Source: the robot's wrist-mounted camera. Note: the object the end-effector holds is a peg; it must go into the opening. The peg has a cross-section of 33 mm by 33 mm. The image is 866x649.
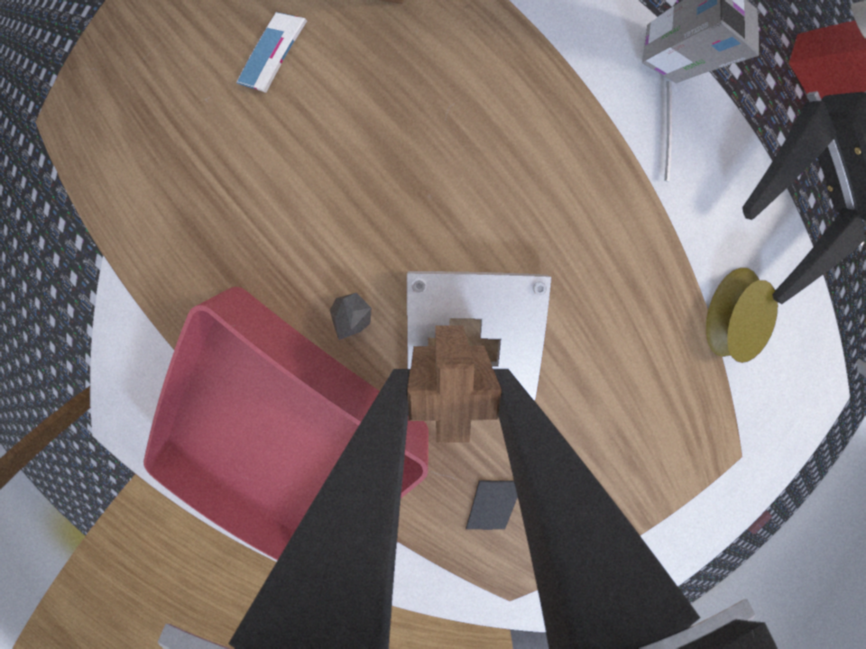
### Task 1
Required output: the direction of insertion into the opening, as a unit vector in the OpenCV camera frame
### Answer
[0.00, -0.34, 0.94]
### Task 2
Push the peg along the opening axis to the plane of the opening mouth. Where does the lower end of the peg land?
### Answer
(447, 351)
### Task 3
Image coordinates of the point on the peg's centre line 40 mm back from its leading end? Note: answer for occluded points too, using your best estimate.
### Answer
(453, 400)
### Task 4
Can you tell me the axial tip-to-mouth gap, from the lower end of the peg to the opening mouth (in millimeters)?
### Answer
6.6 mm
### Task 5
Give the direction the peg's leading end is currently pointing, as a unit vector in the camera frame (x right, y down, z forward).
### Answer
[-0.01, -0.30, 0.95]
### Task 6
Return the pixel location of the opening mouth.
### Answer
(464, 352)
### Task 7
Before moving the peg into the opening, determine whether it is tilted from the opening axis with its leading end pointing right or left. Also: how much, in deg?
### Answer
Left, 1 degree
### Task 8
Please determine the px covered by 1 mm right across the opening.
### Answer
2.0
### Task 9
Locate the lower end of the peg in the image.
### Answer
(448, 357)
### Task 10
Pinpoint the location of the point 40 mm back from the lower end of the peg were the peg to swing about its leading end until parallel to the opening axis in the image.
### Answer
(453, 403)
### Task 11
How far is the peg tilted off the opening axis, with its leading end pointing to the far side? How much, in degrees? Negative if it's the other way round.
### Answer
2
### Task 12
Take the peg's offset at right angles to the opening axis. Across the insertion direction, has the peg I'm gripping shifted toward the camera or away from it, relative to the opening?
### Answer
It has shifted toward the camera.
